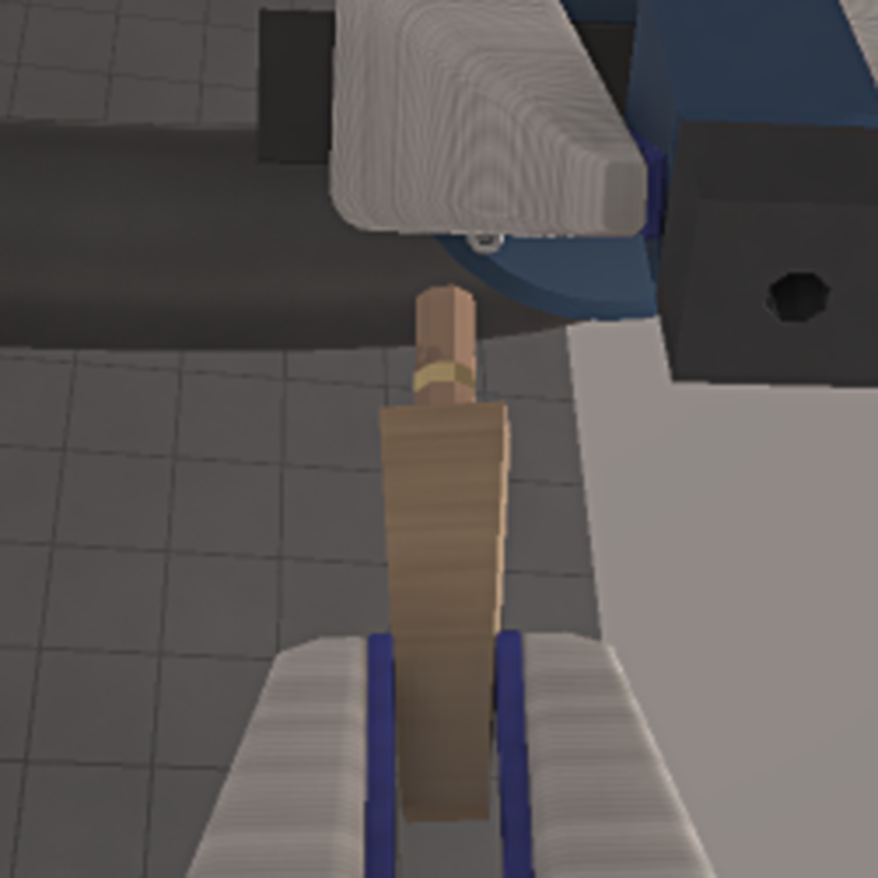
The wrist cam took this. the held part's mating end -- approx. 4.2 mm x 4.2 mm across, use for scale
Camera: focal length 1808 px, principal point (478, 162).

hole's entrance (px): (797, 297)
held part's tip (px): (445, 301)
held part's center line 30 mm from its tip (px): (445, 688)
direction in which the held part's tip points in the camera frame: [-0.01, -0.77, 0.63]
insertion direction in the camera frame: [-0.03, -0.54, 0.84]
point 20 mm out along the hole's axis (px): (852, 477)
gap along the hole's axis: 1.9 mm
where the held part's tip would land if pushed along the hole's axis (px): (444, 286)
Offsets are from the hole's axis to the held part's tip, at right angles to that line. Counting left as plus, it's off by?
26.1 mm
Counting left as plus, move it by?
-26.1 mm
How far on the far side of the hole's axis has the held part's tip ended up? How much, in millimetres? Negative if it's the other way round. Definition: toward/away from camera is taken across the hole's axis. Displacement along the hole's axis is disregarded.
-6.5
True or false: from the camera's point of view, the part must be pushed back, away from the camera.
True
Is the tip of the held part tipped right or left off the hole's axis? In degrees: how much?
right, 4 degrees
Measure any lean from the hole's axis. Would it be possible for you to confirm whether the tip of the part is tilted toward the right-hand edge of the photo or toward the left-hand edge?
It is tilted toward the right-hand edge.
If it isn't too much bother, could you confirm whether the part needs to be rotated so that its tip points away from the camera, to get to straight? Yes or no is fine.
Yes
